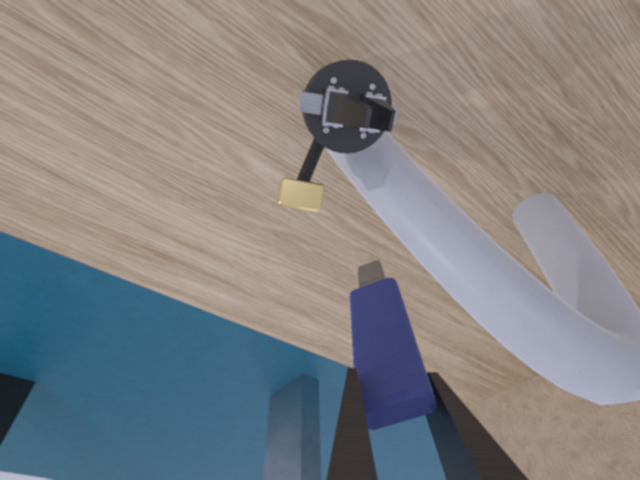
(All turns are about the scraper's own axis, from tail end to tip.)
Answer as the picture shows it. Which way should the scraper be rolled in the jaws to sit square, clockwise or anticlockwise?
clockwise

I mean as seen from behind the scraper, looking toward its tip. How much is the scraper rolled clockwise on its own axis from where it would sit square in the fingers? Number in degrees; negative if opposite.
-27.8

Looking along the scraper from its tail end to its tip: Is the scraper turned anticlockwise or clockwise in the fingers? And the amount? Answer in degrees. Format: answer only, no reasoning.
27.8 degrees anticlockwise
